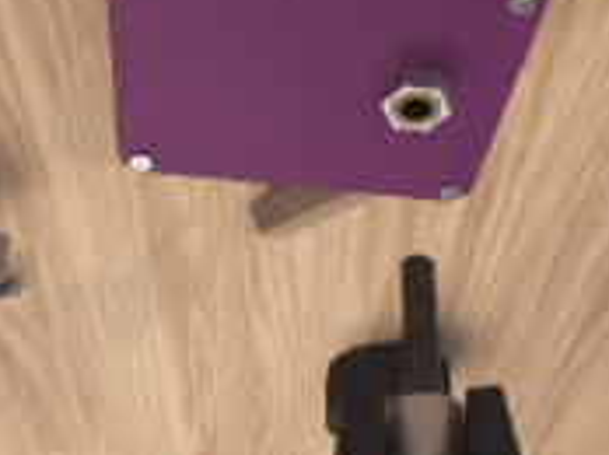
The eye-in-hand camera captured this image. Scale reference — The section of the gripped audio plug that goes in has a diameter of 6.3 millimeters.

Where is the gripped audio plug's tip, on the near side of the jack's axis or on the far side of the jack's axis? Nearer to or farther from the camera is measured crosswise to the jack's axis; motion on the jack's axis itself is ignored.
Far side
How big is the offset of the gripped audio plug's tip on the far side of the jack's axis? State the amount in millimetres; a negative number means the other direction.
2.8
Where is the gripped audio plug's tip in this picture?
[417, 260]
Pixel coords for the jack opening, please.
[416, 109]
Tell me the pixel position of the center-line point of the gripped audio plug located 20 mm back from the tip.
[422, 357]
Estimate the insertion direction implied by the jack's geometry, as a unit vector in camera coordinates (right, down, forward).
[-0.02, -0.79, 0.61]
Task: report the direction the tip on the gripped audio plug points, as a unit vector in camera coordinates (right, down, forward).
[-0.02, -0.79, 0.61]
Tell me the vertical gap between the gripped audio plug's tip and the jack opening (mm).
35.4
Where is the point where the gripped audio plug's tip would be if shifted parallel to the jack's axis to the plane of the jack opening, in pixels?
[410, 118]
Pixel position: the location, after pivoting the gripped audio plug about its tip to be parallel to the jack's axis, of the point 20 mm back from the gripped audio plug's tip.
[422, 357]
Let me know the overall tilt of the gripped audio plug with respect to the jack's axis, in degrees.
0
